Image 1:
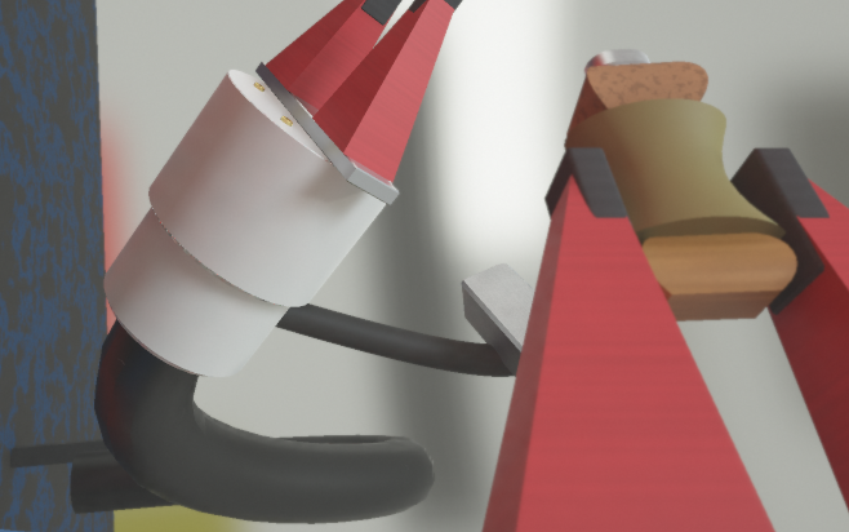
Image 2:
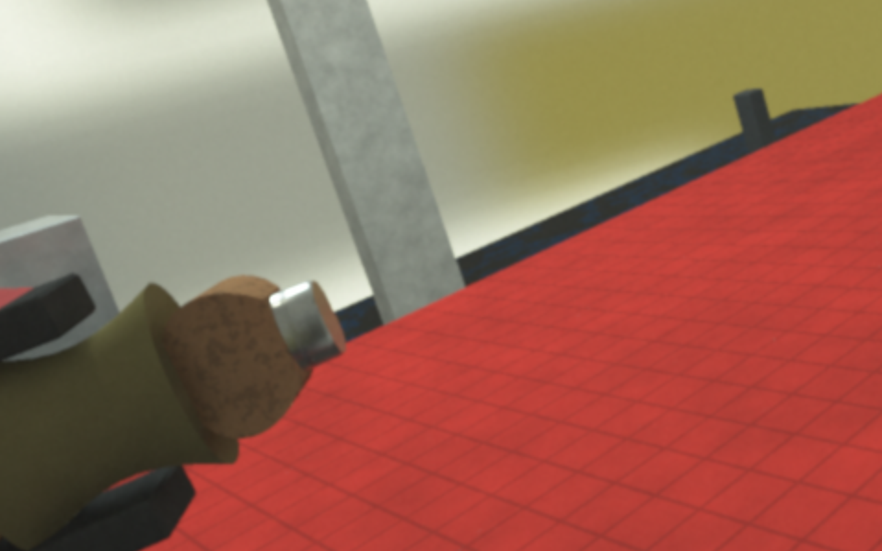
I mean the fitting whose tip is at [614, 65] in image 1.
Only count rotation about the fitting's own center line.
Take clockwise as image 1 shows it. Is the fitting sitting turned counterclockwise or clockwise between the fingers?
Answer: counterclockwise

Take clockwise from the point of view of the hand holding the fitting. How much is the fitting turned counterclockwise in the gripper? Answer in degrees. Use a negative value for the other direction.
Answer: +5
